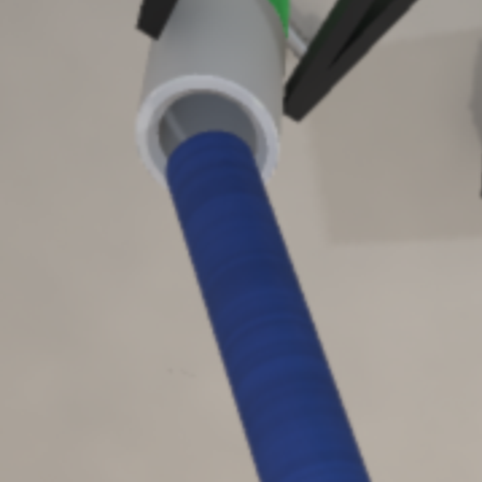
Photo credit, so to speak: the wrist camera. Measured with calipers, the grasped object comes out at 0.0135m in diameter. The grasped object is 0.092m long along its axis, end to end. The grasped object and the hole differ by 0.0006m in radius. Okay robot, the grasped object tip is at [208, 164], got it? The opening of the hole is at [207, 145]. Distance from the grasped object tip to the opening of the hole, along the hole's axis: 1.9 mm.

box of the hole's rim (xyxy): [157, 98, 256, 189]
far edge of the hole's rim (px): [202, 188]
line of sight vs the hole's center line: 34 degrees
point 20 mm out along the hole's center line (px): [196, 232]
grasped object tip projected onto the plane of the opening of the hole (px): [209, 156]
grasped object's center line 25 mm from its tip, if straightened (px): [194, 276]
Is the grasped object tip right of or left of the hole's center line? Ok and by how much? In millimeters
right, 0.5 mm
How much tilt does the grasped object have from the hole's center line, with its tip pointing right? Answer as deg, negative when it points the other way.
-18
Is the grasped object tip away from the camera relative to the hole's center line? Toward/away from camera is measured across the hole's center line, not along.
yes
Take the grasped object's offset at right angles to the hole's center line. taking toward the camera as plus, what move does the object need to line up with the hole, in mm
+1.6 mm
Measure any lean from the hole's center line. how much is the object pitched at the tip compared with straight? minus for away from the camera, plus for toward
+4°
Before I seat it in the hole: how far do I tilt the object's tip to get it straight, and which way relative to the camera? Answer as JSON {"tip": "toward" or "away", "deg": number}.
{"tip": "away", "deg": 4}
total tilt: 19 degrees
